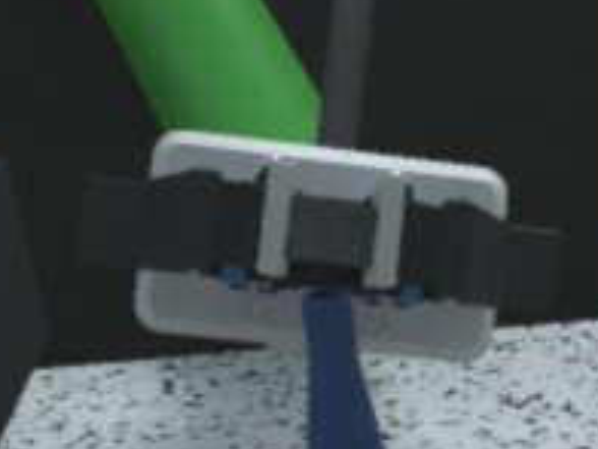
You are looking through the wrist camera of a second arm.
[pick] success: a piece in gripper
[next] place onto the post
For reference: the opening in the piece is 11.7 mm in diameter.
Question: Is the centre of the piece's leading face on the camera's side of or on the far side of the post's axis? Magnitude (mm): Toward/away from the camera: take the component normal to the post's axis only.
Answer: Can't tell exactly from this view: somewhere between 1.0 mm to the far side and 11.0 mm to the far side. I'd look again from closer, or from another side.

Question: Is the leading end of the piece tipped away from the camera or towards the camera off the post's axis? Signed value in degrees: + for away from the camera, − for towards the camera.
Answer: -17

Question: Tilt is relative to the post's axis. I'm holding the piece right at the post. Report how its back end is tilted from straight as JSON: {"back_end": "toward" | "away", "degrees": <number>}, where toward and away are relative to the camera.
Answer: {"back_end": "away", "degrees": 17}

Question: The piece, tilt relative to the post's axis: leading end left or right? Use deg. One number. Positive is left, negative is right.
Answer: 14
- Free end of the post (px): (325, 294)
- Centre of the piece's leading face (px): (327, 263)
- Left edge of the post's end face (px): (299, 297)
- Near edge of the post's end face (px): (326, 301)
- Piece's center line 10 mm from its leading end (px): (333, 214)
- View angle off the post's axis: 74°
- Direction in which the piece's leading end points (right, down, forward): [-0.11, 0.99, -0.05]
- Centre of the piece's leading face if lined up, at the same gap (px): (322, 269)
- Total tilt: 21°
